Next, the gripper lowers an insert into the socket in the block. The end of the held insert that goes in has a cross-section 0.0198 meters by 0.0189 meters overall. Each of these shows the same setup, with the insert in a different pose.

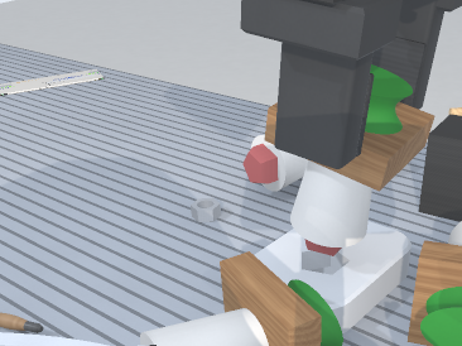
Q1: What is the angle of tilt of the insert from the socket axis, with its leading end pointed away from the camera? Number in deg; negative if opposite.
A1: 7

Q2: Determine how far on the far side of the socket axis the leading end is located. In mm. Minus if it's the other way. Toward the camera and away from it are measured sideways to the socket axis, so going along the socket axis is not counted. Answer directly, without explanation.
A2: 0.1
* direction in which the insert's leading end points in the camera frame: [-0.11, 0.70, 0.71]
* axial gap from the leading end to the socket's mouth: 8.5 mm

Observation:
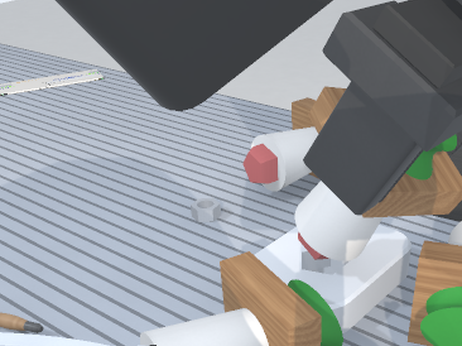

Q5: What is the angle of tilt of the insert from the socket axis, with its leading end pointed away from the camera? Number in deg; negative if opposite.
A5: 16

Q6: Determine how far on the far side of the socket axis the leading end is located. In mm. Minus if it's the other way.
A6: -4.6
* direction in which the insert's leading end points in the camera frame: [-0.40, 0.52, 0.75]
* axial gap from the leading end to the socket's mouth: 10.4 mm

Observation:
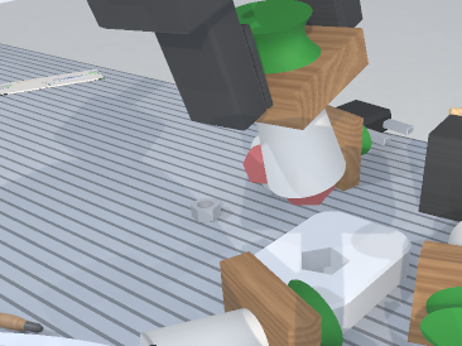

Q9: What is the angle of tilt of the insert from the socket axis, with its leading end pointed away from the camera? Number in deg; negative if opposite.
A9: 11

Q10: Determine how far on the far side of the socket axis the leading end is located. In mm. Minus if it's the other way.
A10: 3.6
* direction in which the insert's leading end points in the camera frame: [0.27, 0.65, 0.71]
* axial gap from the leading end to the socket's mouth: 27.8 mm

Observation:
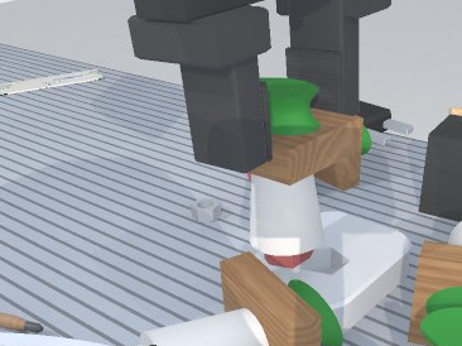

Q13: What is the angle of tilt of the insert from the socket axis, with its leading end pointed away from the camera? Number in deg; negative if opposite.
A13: -2

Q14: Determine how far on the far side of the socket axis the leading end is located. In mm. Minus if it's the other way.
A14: 0.9
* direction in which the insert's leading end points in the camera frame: [0.08, 0.82, 0.57]
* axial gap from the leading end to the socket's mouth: 0.7 mm

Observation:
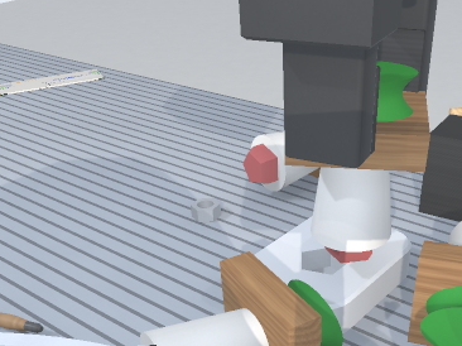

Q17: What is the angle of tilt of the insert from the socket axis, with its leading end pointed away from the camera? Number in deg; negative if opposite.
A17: 2

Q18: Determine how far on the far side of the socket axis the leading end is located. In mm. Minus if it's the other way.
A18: -7.2
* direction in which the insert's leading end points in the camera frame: [0.03, 0.77, 0.64]
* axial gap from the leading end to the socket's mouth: 9.2 mm

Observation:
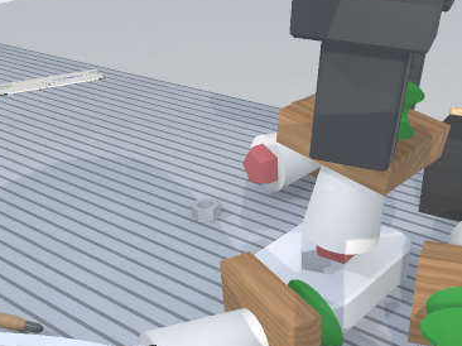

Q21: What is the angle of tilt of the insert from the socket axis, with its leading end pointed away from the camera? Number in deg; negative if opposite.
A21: 5

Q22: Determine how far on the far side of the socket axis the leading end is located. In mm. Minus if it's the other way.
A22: -2.9
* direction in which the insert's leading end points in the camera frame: [-0.10, 0.72, 0.69]
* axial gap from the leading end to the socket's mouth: 6.9 mm

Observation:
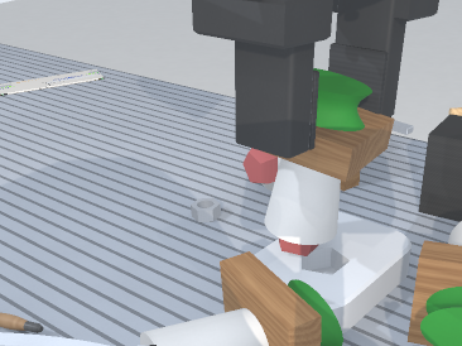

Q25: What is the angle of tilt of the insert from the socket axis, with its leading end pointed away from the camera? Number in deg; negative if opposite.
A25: 1

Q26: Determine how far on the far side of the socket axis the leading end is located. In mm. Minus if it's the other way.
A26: 8.7
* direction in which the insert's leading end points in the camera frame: [-0.11, 0.78, 0.62]
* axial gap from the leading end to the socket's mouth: 1.9 mm

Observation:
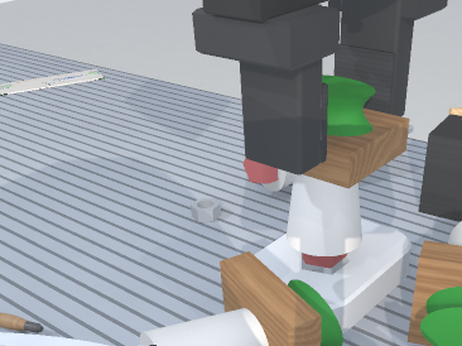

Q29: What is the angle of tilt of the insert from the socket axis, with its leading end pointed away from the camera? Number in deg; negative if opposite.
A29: 0

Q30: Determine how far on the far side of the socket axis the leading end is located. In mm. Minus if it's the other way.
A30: 0.0
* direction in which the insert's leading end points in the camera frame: [0.03, 0.79, 0.61]
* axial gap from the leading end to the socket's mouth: 1.7 mm
